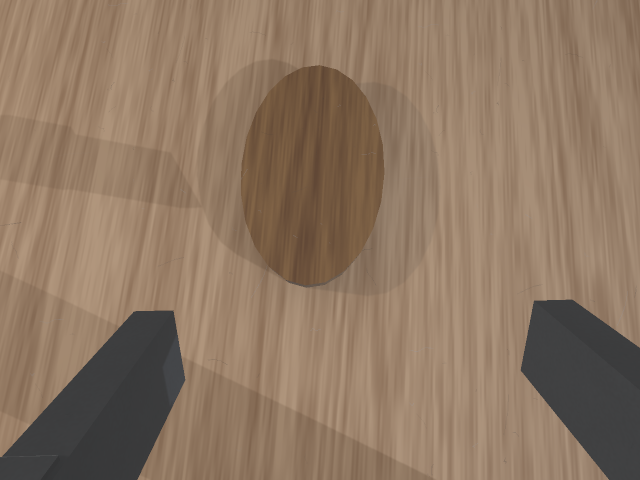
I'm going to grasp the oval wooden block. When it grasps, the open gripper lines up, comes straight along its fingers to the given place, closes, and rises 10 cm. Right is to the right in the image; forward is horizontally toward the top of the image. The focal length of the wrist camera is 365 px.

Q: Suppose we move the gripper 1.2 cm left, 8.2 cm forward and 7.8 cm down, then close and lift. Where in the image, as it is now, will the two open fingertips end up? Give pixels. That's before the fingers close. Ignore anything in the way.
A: (223, 173) and (407, 169)

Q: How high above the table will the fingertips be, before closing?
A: 1.7 cm

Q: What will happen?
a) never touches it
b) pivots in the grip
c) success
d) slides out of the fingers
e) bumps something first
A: c

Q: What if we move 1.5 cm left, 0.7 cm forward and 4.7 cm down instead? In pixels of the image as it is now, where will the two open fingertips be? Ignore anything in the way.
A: (185, 318) and (424, 312)

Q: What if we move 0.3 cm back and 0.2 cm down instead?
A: (182, 356) and (522, 346)
